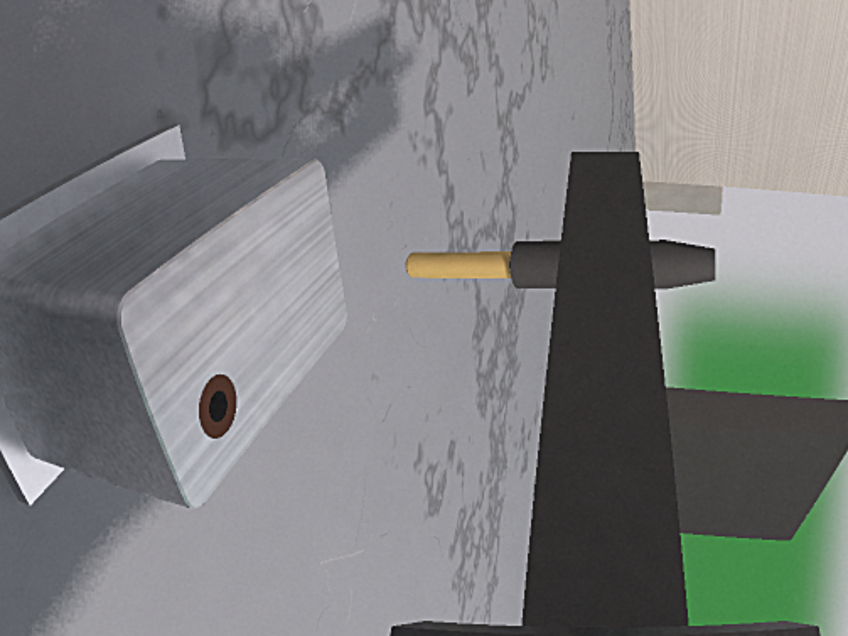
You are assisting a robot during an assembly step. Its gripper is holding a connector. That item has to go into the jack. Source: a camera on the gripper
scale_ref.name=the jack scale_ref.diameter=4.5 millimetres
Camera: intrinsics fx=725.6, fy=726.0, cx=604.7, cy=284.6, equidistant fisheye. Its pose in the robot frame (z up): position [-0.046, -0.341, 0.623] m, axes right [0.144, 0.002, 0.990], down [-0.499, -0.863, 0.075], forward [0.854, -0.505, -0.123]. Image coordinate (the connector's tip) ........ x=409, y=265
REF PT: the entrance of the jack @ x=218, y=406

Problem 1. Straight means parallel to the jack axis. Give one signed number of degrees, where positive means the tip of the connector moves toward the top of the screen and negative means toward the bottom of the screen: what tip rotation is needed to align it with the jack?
4
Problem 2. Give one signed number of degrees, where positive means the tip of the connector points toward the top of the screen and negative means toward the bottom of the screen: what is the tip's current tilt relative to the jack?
-4
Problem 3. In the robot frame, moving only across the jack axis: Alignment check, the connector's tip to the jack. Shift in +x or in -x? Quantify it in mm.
-x, 31 mm
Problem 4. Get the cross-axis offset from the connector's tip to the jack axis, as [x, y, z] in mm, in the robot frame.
[-31.1, -7.0, 0.0]
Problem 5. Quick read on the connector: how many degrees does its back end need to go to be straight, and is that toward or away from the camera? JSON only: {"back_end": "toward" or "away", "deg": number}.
{"back_end": "away", "deg": 4}
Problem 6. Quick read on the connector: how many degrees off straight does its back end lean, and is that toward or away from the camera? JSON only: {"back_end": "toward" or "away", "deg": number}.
{"back_end": "toward", "deg": 4}
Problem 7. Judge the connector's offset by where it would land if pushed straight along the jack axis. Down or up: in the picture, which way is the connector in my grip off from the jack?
up
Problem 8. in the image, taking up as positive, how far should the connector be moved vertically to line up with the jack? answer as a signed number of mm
-24 mm
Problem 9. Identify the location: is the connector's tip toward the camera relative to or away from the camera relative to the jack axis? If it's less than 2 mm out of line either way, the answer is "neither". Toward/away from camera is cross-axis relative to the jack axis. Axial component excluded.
Away
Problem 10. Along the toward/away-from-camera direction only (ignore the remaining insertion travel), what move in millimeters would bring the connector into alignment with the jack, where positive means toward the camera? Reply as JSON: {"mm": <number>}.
{"mm": 21}
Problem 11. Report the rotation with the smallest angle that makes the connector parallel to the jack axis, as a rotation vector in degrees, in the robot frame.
[5, 1, 0]
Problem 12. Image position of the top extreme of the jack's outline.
x=219, y=390
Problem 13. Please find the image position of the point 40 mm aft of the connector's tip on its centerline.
x=663, y=264
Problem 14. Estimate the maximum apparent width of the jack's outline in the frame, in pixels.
32 px
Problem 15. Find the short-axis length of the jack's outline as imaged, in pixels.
18 px
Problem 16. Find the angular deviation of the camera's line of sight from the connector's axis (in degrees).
64°
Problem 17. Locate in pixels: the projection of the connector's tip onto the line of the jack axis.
x=332, y=427
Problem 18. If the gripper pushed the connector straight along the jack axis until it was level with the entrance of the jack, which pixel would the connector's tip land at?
x=306, y=257
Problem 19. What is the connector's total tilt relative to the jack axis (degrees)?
5°
